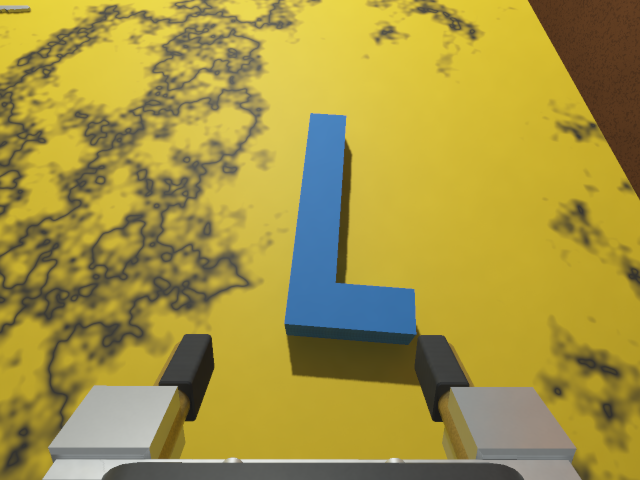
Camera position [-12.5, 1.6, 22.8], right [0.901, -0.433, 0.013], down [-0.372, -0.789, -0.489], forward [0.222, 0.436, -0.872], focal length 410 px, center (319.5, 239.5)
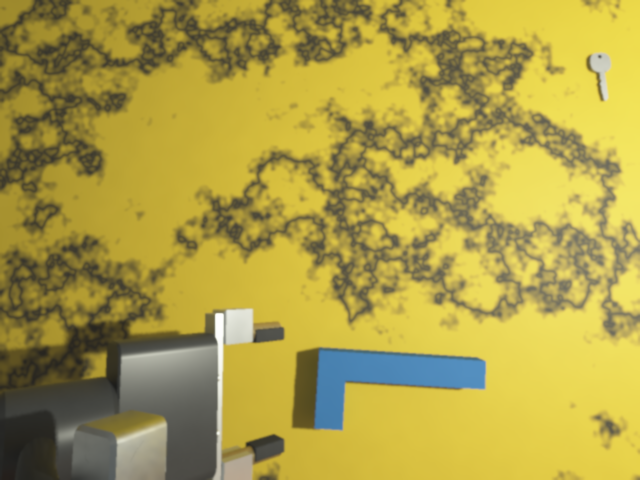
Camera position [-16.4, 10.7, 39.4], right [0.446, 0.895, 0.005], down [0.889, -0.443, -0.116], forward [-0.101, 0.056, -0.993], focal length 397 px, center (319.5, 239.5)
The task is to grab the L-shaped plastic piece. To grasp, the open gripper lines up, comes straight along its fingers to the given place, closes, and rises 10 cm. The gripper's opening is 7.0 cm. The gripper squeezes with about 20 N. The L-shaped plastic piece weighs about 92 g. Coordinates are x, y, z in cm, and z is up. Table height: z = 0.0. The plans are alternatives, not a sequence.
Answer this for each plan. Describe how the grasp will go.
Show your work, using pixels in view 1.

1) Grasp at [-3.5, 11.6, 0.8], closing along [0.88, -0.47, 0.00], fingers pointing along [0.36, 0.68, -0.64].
Open fingertips: [319, 229] and [431, 234]
Their height above the table: 0.8 cm
Way in: a finger hits the L-shaped plastic piece at [303, 256].
Answer: A finger hits the L-shaped plastic piece on the way in.

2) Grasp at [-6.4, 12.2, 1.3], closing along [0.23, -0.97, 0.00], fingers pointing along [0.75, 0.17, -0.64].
Open fingertips: [296, 200] and [369, 279]
Their height above the table: 1.3 cm
Way in: a finger hits the L-shaped plastic piece at [346, 296].
Answer: A finger hits the L-shaped plastic piece on the way in.

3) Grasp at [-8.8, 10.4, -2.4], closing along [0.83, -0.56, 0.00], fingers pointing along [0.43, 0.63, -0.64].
Open fingertips: [255, 292] and [361, 308]
Their height above the table: -2.4 cm
Way in: a finger hits the table at [220, 339].
Answer: A finger hits the table on the way in.

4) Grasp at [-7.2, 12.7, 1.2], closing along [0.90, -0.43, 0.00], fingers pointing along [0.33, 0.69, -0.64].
Open fingertips: [258, 236] and [373, 237]
Their height above the table: 1.2 cm
Way in: clear.
The fingers overlap it by 2.1 cm from their tips.
Width at the pads: 2.6 cm
Once gripped, the pads press on it head-on.
Weight: about 92 g
Center of mass: [330, 233]
The pads can hold that.
Answer: It's held firmly, and lifts cleanly.

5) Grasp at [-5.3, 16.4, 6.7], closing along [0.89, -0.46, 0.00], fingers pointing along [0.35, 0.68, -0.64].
Open fingertips: [253, 117] and [382, 121]
Their height above the table: 6.7 cm
Way in: clear.
Between the pads: nothing. They close 5.4 cm to the side of it.
Answer: The fingers miss it, and close on air.

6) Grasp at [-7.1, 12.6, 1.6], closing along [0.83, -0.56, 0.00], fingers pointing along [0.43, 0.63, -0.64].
Open fingertips: [259, 225] and [375, 241]
Their height above the table: 1.6 cm
Way in: clear.
The fingers overlap it by 1.4 cm from their tips.
Width at the pads: 2.6 cm
Once gripped, the pads press on it head-on.
Weight: about 92 g
Center of mass: [330, 233]
The pads can hold that.
Answer: It's held firmly, and lifts cleanly.

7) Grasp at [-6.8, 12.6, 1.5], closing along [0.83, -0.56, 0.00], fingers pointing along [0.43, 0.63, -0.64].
Open fingertips: [265, 225] and [380, 241]
Their height above the table: 1.5 cm
Way in: clear.
The fingers overlap it by 1.6 cm from their tips.
Width at the pads: 2.6 cm
Once gripped, the pads press on it head-on.
Weight: about 92 g
Center of mass: [330, 233]
The pads can hold that.
Answer: It's held firmly, and lifts cleanly.

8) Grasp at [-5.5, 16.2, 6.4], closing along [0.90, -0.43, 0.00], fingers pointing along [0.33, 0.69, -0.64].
Open fingertips: [251, 127] and [380, 128]
Their height above the table: 6.4 cm
Way in: clear.
Between the pads: nothing. They close 5.0 cm to the side of it.
Answer: The fingers miss it, and close on air.
